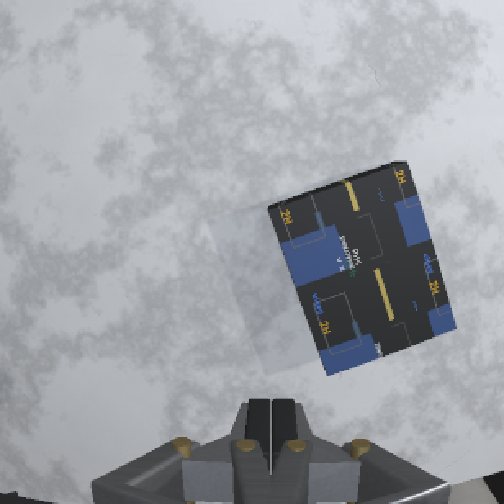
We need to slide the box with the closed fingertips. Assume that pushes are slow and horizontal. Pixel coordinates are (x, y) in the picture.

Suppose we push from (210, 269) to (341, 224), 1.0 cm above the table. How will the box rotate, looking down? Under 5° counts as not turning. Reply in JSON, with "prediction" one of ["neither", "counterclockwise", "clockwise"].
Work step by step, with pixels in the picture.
In the picture, it goes mostly right.
The center of mass is at (362, 267).
The push's line passes above the center of mass.
Pushing right, above the center of mass, turns it clockwise.
Answer: {"prediction": "clockwise"}
